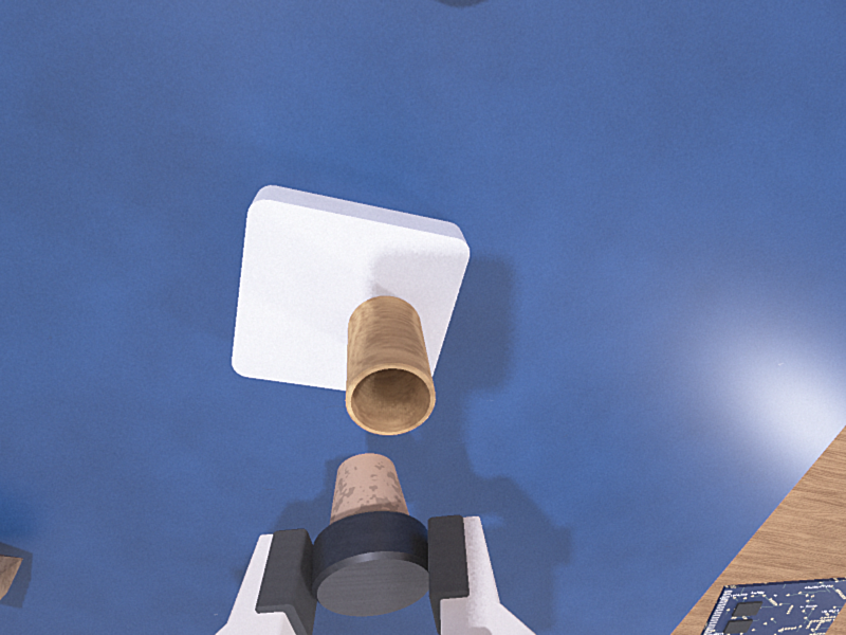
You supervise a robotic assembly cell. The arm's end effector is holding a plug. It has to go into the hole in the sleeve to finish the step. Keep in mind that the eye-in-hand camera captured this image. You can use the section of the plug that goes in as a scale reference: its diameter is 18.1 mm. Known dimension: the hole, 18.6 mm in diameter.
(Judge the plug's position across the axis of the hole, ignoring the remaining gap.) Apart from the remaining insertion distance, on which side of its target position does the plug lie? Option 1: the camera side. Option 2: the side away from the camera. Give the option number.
2
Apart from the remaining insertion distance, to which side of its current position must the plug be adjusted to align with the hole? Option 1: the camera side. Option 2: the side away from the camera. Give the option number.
1
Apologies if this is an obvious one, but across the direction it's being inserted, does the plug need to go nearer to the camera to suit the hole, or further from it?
nearer
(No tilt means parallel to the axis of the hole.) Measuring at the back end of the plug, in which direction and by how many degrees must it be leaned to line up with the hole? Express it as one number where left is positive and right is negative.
+2°
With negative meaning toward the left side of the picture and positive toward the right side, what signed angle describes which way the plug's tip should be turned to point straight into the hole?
+2°
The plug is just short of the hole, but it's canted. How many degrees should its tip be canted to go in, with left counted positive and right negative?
-2°
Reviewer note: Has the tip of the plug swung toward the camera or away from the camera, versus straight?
The tip has swung 9° toward the camera.
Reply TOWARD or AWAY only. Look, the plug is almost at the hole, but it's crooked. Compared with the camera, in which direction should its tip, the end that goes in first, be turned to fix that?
AWAY
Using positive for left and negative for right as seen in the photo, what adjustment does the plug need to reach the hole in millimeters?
-6.7 mm
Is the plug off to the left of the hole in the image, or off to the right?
It's off to the left.
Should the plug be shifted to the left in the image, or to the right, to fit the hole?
It should be shifted to the right.
